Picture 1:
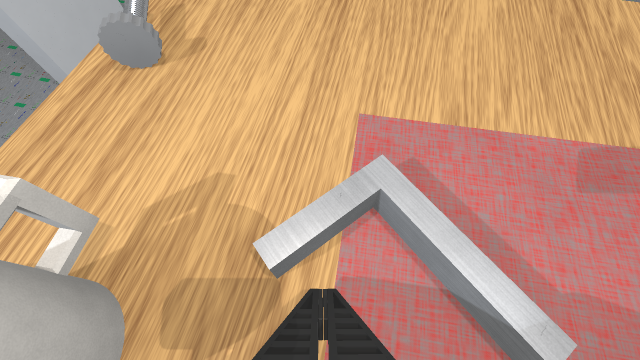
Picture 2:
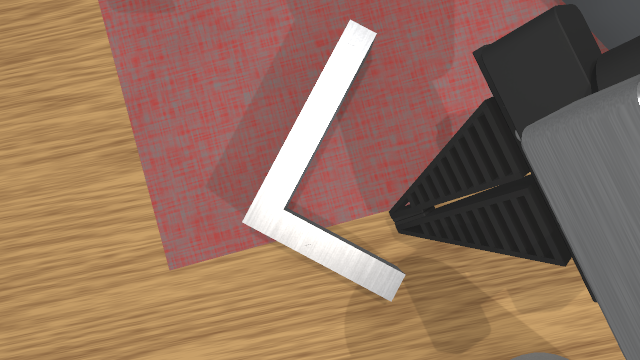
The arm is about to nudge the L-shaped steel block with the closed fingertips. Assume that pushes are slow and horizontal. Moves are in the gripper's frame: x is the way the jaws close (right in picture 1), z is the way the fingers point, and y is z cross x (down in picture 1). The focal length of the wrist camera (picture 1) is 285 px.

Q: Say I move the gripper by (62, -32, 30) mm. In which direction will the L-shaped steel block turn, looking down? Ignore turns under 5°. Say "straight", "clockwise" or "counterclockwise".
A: straight

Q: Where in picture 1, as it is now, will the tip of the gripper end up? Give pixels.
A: (438, 209)

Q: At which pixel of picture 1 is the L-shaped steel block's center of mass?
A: (395, 240)

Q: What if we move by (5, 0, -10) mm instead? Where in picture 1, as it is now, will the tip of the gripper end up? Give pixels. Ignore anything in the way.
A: (335, 314)

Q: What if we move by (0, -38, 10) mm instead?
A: (322, 212)
